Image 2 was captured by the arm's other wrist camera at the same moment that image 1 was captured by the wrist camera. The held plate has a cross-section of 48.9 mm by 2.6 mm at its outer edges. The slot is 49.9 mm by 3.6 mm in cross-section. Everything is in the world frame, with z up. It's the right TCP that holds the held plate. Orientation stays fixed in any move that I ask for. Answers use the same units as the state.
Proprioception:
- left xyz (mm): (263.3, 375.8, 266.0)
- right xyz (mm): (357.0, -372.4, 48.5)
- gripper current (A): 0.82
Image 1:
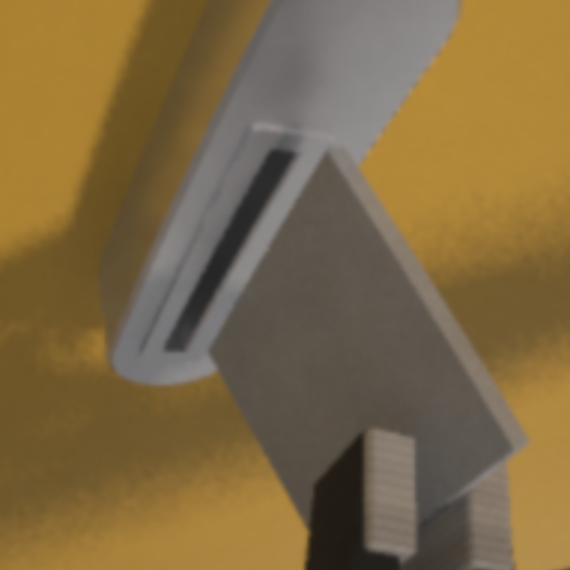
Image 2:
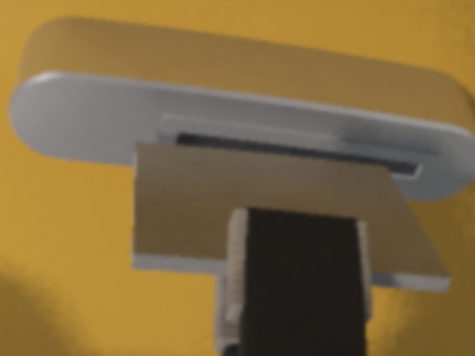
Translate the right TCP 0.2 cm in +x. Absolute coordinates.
(359.0, -372.4, 48.5)

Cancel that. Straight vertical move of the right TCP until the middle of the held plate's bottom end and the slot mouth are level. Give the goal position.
(357.0, -372.4, 43.2)
